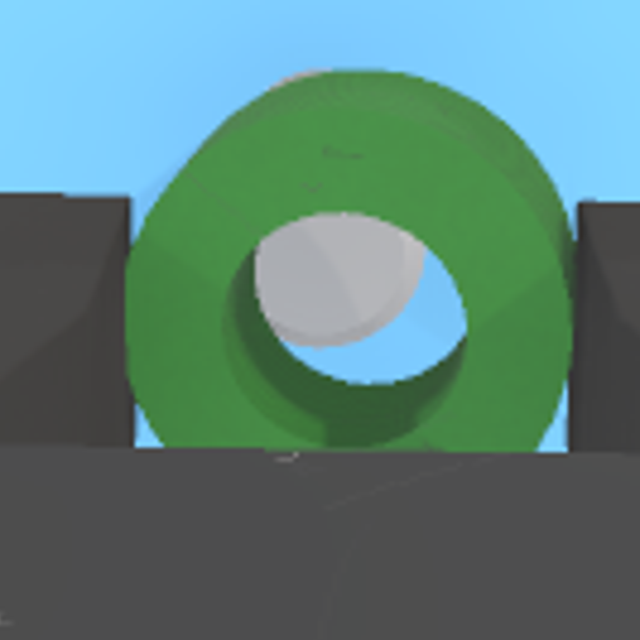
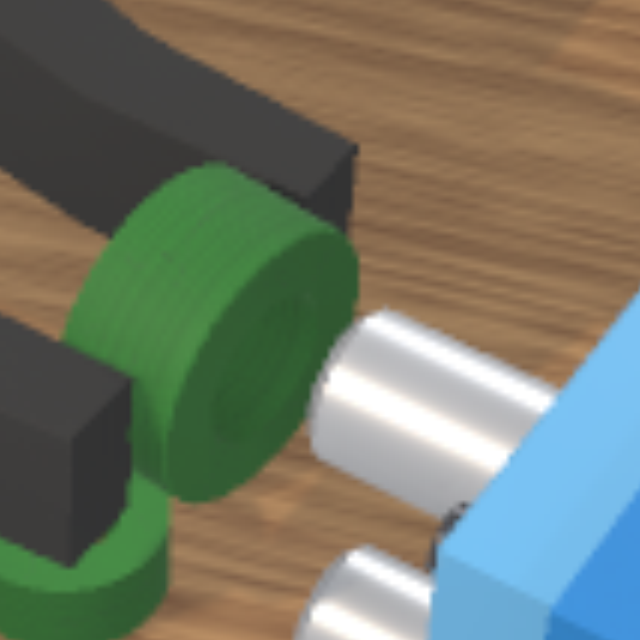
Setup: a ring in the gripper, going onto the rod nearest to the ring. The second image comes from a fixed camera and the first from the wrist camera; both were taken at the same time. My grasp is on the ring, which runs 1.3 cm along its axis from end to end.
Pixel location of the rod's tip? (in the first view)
[319, 253]
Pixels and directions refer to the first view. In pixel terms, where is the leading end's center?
[367, 276]
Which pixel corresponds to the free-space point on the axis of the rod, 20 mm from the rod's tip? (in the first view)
[313, 340]
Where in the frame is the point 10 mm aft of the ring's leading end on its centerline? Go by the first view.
[349, 318]
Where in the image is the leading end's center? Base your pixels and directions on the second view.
[265, 370]
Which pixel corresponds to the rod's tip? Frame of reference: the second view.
[341, 378]
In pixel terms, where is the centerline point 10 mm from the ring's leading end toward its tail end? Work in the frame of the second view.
[182, 318]
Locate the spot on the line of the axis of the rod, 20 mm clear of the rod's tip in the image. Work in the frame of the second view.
[161, 291]
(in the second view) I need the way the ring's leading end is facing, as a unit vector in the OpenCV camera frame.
[0.78, 0.51, -0.37]
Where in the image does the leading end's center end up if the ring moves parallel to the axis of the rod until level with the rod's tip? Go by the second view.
[322, 397]
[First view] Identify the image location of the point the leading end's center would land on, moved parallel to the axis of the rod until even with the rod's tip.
[367, 251]
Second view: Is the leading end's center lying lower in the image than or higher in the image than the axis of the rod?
lower
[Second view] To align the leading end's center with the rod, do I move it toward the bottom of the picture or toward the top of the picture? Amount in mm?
2 mm up
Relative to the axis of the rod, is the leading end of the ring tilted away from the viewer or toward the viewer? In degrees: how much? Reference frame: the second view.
4° toward
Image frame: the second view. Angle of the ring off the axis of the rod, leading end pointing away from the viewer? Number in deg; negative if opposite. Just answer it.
-4
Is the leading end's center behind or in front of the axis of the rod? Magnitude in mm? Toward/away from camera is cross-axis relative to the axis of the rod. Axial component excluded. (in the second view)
2 mm in front
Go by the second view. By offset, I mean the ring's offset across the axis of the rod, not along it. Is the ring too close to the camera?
Yes.
